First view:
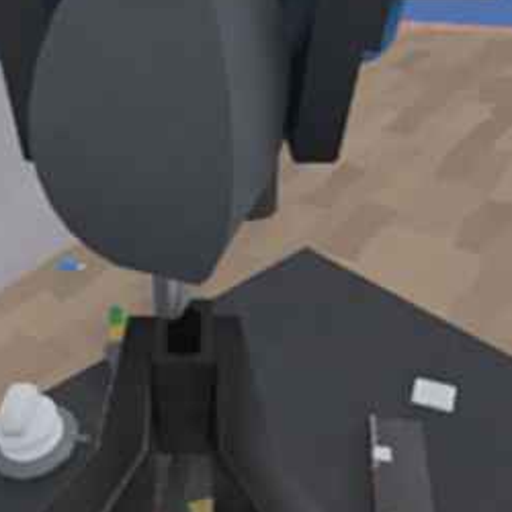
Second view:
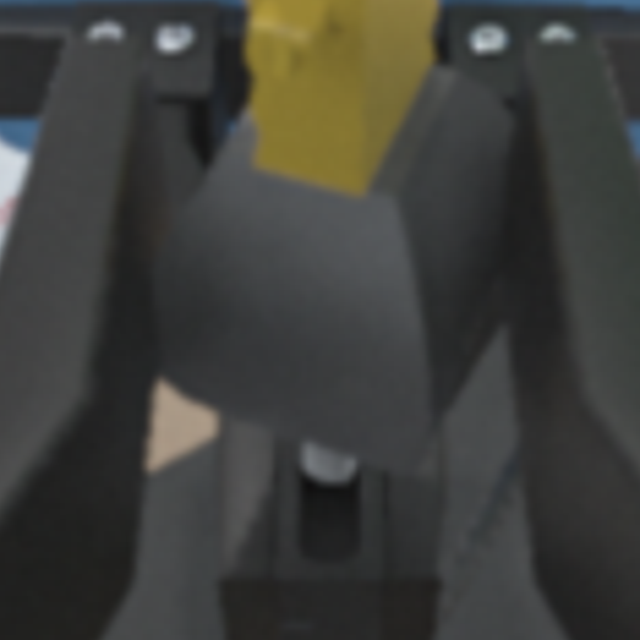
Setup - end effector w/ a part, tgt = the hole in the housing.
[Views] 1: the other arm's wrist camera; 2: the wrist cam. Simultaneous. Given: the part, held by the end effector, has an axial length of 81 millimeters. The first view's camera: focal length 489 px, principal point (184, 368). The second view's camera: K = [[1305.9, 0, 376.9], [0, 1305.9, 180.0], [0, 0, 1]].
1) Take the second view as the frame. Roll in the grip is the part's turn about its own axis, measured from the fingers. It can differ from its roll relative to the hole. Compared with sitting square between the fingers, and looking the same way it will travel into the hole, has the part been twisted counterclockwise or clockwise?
clockwise

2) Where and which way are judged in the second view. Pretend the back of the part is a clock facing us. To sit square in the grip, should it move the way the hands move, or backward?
It should move backward, 21°.

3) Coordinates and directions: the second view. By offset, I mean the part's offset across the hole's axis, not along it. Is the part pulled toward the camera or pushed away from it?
pushed

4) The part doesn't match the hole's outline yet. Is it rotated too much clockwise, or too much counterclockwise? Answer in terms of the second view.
It's rotated too much clockwise.

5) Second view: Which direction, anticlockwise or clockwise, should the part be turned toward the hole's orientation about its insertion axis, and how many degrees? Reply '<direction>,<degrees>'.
anticlockwise,21

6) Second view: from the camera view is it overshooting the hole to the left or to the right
to the right

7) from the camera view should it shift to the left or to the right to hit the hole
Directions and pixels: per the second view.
to the left
